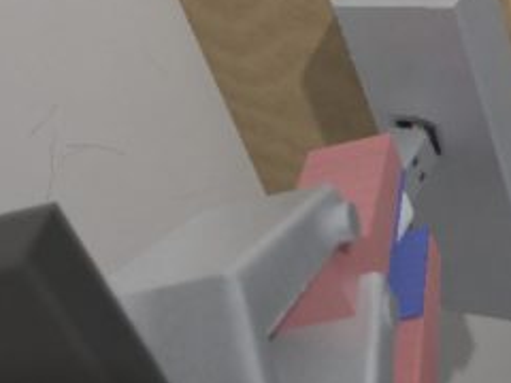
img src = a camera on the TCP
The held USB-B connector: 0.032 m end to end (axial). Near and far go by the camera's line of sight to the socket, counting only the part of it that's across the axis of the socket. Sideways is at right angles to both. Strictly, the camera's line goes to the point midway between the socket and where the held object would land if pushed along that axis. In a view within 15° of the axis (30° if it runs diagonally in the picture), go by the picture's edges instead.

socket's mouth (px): (419, 139)
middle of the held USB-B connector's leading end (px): (415, 144)
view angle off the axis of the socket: 50 deg
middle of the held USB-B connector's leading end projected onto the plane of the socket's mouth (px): (419, 139)
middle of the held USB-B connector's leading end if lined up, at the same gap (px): (415, 144)
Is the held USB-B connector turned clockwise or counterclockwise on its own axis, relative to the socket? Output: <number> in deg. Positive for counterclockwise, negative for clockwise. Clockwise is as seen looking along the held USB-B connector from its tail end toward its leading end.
3
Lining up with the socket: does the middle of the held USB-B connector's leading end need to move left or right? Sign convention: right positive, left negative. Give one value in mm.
0.0
